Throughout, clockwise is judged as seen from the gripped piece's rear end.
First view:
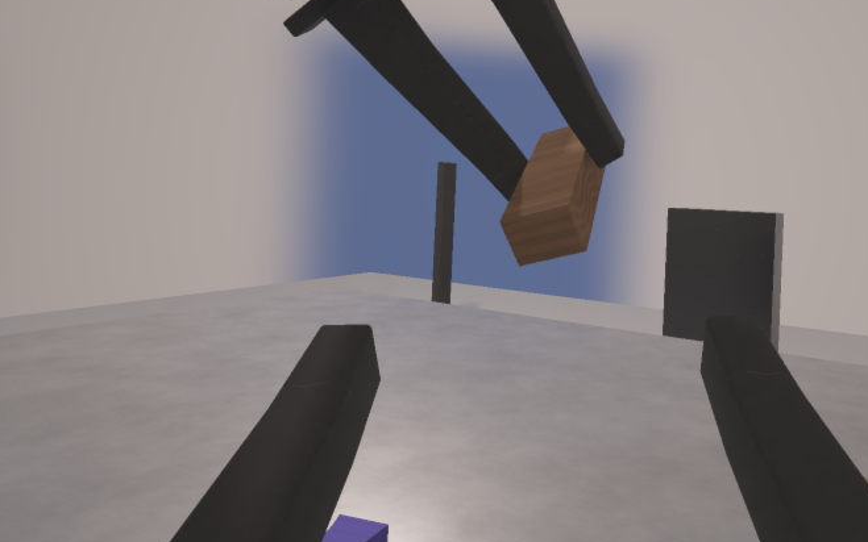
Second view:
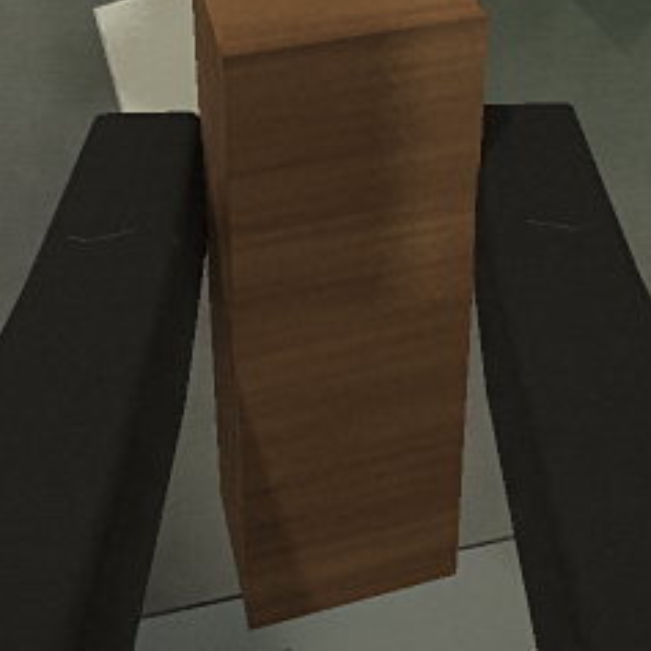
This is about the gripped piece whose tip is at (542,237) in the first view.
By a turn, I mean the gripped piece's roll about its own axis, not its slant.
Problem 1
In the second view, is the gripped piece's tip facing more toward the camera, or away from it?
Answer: Away

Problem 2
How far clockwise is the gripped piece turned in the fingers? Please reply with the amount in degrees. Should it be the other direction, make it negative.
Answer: -15
